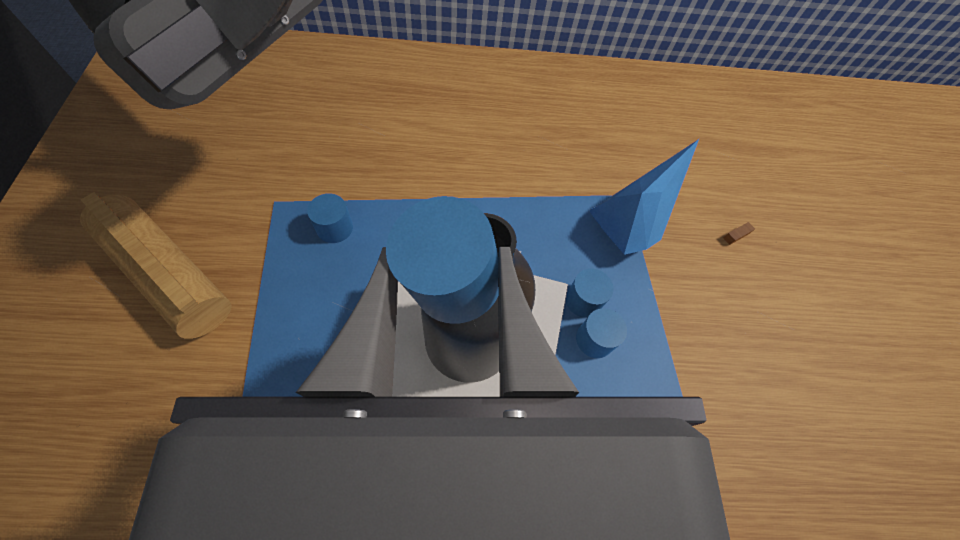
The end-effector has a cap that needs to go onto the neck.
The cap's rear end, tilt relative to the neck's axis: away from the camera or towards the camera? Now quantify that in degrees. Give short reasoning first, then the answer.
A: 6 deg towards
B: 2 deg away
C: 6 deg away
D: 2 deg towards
Bottom at (457, 280)
20 mm back along its center line: (445, 255)
If it were straight, that would be at (459, 250)
The difference has a component of 6.0 px towards the camera
At about 3.04 px/mm, that's 6.0 / 3.04 = 2.0 mm
Its rear end leans asin(2.0 / 20) = 6° that way, so its bottom points away from the camera
=> A

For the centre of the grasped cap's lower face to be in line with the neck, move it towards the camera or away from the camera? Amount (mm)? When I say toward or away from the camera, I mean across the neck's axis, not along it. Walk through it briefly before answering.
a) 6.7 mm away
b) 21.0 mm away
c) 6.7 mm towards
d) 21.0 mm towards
Bottom at (457, 280), neck at (485, 238)
Gap along the axis ≈ 6.1 mm
Pushed straight on, it lands at (456, 287)
Its miss has a component of 52.5 px towards the camera
Scale that way ≈ 2.5 px/mm
Offset = 52.5 / 2.5 = 21.0 mm
=> b

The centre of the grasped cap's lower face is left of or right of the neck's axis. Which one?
left

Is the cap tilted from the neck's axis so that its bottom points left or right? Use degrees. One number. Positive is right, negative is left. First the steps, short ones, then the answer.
Bottom at (457, 280)
20 mm back along its center line: (445, 255)
If it were straight, that would be at (459, 250)
The difference has a component of 13.5 px left
At about 3.48 px/mm, that's 13.5 / 3.48 = 3.9 mm
Its rear end leans asin(3.9 / 20) = 11° that way, so its bottom points right
=> 11

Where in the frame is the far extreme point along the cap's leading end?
(462, 239)

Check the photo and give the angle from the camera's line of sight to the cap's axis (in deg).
23 deg

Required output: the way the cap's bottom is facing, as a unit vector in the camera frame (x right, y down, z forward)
[0.13, 0.38, 0.92]

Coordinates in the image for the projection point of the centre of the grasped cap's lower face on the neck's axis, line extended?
(487, 229)
